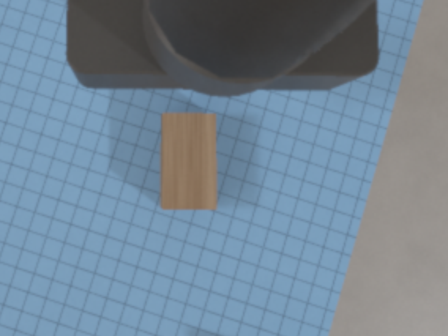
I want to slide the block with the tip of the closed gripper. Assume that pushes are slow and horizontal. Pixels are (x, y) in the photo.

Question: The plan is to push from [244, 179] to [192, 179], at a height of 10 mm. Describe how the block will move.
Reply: It slides, and turns clockwise by about 30° (seen from above).
